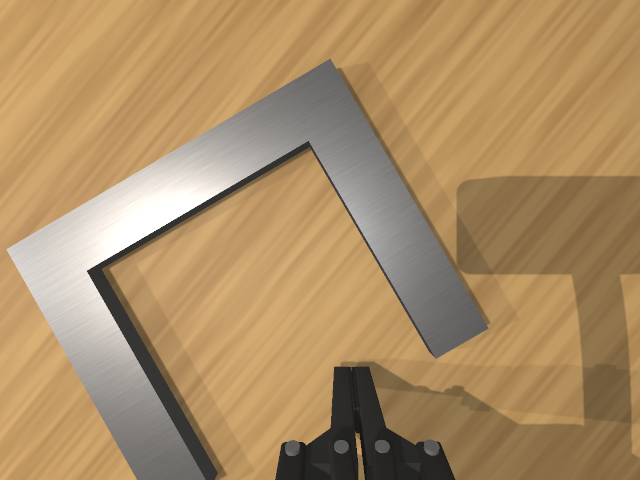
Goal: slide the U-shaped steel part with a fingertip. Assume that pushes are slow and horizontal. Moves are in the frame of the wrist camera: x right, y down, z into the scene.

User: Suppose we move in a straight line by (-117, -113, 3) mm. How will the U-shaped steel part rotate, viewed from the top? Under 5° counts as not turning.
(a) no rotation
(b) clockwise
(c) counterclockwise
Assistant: a

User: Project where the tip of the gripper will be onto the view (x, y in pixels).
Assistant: (82, 115)

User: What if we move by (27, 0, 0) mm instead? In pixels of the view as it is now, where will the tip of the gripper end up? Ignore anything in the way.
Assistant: (413, 378)

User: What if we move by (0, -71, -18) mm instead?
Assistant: (355, 207)
